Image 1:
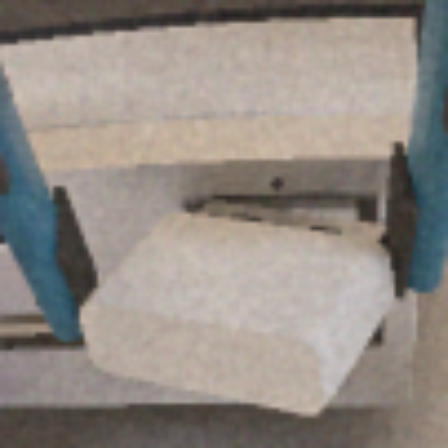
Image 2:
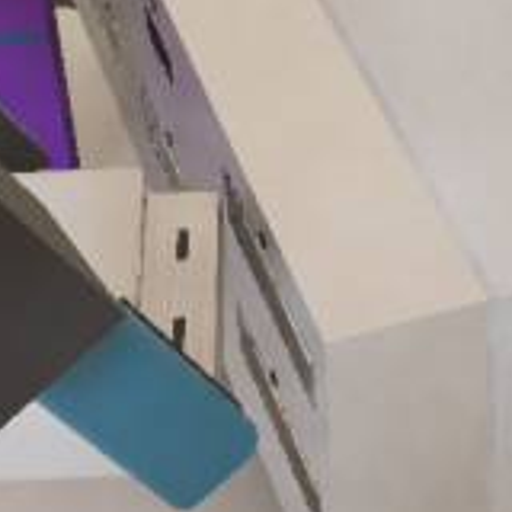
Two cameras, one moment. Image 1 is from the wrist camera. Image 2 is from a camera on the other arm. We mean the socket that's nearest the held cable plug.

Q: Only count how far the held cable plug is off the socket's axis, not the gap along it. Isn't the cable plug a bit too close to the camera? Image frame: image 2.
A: Yes
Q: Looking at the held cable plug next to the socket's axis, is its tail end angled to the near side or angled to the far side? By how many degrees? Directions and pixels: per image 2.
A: far side, 12 deg
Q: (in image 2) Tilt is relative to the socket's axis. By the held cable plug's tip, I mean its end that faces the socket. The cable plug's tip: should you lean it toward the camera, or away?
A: away
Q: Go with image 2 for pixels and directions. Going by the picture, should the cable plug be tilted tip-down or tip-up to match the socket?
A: tip-up
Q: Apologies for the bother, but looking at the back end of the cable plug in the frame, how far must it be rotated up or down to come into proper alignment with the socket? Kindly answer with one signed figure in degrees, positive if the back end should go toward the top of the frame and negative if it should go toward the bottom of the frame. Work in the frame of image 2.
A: -12°
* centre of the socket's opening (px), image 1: (281, 219)
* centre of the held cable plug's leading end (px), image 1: (297, 231)
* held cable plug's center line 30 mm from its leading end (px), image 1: (210, 339)
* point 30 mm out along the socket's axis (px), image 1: (256, 325)
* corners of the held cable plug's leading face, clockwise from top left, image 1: (207, 199), (389, 225), (391, 266), (213, 238)
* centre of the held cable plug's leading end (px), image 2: (221, 311)
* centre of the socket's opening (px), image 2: (267, 284)
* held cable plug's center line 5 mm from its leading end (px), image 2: (174, 313)
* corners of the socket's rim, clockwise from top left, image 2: (224, 168), (311, 357), (314, 408), (229, 219)
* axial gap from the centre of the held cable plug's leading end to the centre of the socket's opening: 6.2 mm
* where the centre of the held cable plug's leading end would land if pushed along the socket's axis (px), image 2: (276, 296)
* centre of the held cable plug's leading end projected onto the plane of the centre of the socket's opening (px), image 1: (301, 212)
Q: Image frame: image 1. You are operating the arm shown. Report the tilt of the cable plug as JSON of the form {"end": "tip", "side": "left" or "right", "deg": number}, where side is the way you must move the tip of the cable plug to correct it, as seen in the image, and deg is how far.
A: {"end": "tip", "side": "left", "deg": 17}
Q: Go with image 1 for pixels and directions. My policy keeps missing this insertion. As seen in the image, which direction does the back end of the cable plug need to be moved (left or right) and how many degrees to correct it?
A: Right, 17 degrees
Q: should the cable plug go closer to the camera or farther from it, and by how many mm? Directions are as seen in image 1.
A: farther from the camera, 2.1 mm
